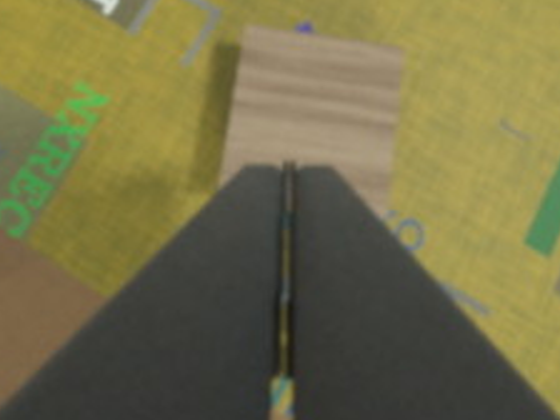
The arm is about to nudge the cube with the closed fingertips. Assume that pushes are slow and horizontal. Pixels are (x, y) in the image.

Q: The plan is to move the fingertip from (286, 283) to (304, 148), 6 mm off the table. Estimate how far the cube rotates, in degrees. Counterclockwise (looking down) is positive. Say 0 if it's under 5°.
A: 0
